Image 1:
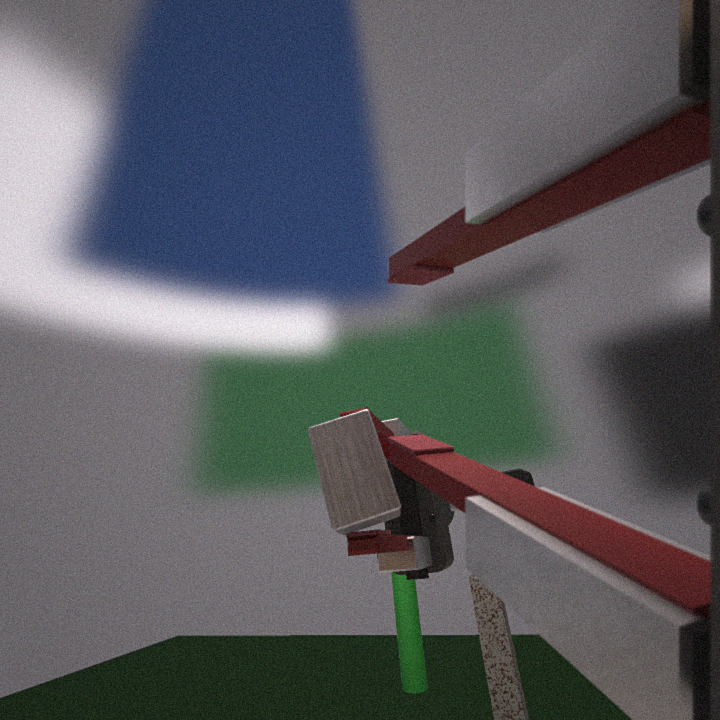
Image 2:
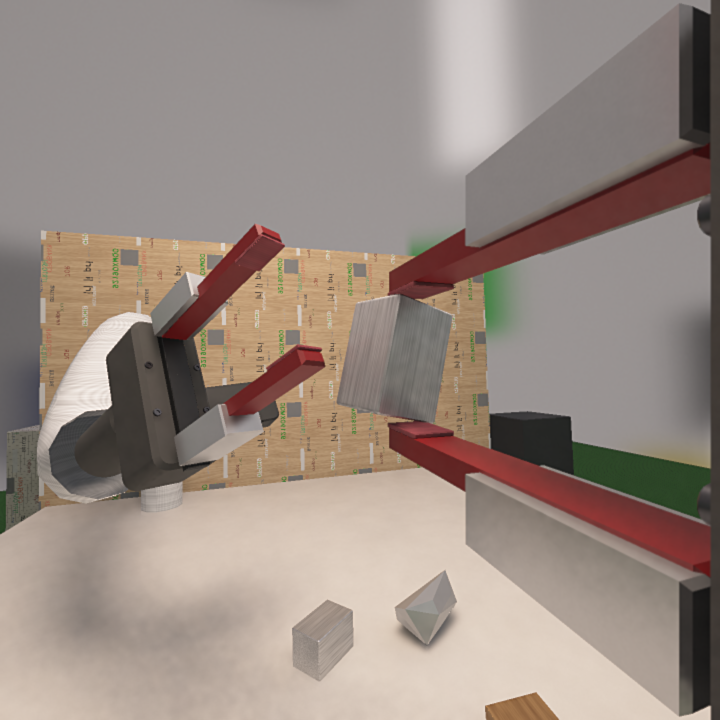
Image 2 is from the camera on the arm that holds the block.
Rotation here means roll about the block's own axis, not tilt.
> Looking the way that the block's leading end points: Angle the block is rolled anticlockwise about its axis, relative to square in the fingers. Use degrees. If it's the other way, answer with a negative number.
-12
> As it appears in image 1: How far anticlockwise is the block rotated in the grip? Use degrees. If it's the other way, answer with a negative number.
12
